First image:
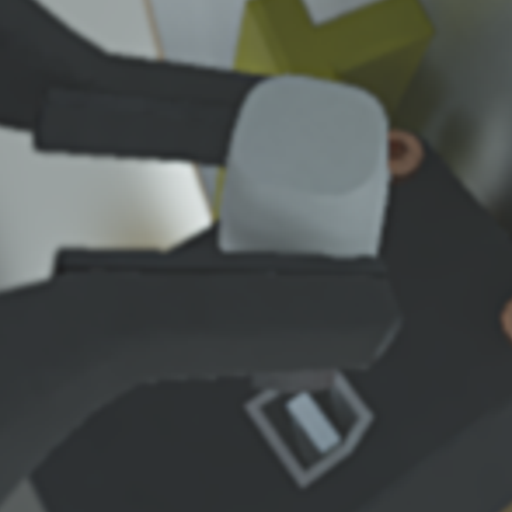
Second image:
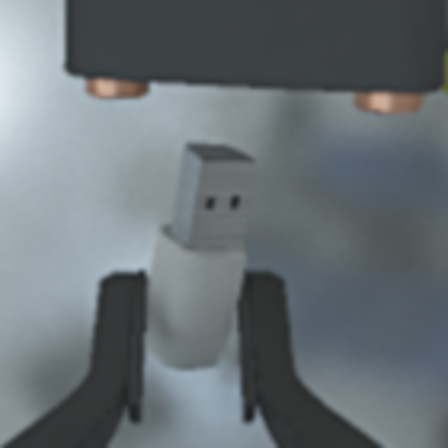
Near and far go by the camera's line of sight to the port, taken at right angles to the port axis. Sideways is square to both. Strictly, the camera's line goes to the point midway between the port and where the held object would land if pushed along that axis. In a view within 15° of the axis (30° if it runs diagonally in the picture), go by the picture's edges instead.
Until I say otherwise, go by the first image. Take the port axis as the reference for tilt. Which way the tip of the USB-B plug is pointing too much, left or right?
It points too much to the left.
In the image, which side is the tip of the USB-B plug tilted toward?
Left
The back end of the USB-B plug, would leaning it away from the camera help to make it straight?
Yes
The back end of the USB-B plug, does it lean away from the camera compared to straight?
No
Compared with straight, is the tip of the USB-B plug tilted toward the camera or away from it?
The tip is tilted 7° away from the camera.
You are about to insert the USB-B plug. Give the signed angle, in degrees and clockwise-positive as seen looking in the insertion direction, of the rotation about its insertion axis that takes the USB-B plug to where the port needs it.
-41°
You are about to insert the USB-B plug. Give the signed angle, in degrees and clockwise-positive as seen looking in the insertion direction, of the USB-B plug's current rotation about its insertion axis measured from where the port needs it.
+41°
